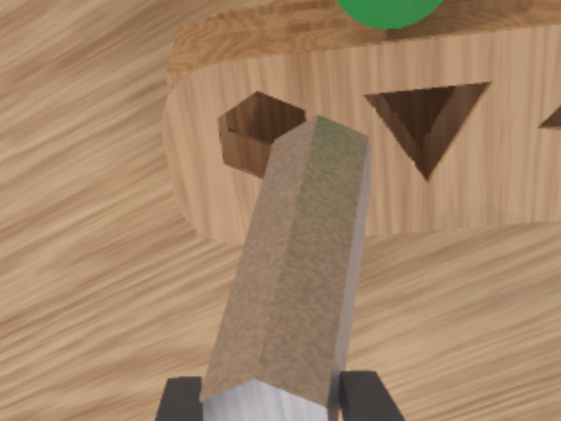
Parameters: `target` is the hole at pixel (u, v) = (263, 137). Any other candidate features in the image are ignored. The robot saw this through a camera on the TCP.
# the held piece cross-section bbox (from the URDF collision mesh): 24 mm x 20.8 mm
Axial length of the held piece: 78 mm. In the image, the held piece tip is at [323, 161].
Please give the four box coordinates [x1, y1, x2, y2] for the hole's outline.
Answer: [217, 93, 308, 179]
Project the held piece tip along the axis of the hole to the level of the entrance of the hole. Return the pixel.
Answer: [321, 110]
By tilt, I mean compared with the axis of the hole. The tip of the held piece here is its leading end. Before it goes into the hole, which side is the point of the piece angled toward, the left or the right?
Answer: It's angled toward the right.
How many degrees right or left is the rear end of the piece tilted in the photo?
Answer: 8° left.
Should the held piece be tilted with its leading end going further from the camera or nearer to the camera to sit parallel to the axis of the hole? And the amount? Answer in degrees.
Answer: further, 5°
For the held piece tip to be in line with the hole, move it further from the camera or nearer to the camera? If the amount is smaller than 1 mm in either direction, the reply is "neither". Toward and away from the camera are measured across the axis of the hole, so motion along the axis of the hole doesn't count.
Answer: further
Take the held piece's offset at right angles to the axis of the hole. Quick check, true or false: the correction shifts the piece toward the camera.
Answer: False
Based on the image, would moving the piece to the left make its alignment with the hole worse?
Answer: No
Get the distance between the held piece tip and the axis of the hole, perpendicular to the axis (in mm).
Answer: 16.1 mm
